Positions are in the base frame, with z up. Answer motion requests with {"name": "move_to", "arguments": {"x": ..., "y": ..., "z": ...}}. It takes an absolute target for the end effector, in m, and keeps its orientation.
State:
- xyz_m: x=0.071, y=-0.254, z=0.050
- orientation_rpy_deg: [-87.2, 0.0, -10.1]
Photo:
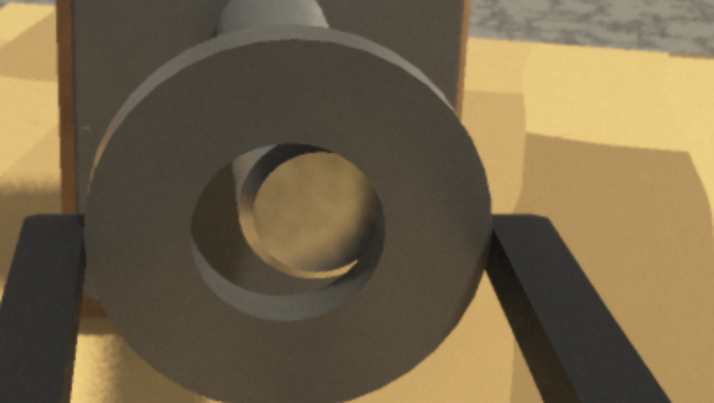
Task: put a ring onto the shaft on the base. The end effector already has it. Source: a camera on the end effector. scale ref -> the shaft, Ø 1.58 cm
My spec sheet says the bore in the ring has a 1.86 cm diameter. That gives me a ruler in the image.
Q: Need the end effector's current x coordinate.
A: 0.071 m
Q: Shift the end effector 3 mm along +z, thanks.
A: {"name": "move_to", "arguments": {"x": 0.071, "y": -0.254, "z": 0.053}}
